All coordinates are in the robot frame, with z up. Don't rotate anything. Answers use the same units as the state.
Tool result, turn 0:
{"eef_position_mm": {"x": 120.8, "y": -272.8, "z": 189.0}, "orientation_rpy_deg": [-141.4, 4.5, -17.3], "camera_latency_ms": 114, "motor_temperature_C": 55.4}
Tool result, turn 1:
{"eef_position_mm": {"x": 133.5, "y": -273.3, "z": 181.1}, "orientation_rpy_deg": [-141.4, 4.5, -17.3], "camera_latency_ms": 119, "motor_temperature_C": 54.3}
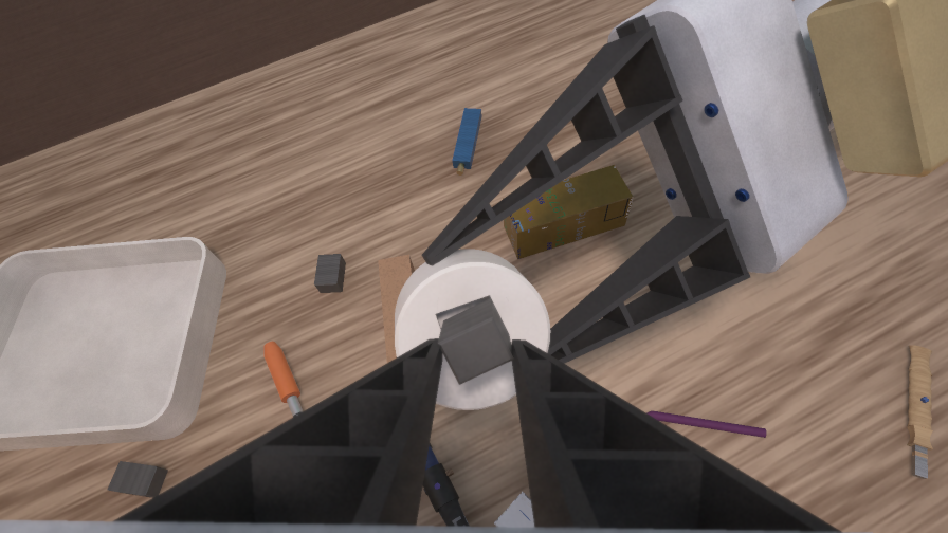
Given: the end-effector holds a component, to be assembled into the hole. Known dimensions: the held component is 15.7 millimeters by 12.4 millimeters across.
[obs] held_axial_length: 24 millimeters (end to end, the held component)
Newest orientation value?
[-141.4, 4.5, -17.3]
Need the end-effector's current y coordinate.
-273.3 mm
